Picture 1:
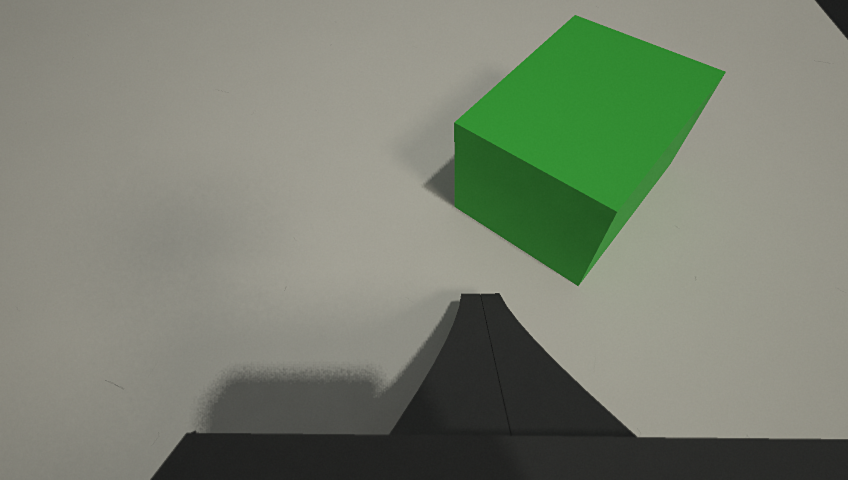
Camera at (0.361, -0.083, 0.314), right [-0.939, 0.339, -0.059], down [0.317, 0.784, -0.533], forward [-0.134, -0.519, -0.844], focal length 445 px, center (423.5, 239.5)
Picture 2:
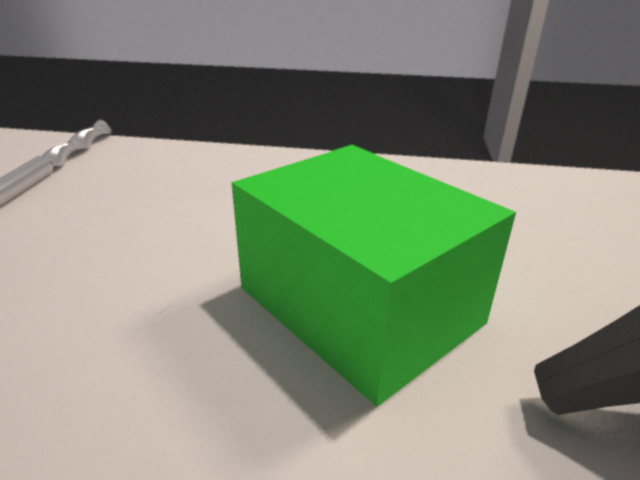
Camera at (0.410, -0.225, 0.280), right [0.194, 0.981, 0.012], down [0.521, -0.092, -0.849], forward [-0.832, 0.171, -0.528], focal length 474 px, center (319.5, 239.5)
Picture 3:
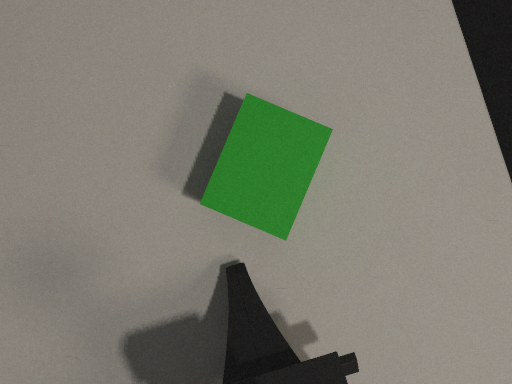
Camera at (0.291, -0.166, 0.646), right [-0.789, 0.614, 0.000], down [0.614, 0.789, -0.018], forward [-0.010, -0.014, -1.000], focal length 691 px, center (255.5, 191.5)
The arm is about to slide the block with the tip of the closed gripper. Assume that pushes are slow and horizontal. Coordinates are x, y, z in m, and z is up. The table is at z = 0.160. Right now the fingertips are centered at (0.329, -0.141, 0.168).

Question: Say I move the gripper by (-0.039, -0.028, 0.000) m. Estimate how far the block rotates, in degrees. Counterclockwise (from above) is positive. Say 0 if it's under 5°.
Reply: 0

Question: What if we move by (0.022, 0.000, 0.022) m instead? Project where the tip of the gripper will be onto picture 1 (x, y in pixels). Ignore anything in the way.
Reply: (418, 295)

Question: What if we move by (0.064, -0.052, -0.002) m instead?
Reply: (277, 246)

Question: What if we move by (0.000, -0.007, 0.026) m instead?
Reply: (475, 248)

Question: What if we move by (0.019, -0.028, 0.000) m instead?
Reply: (405, 255)
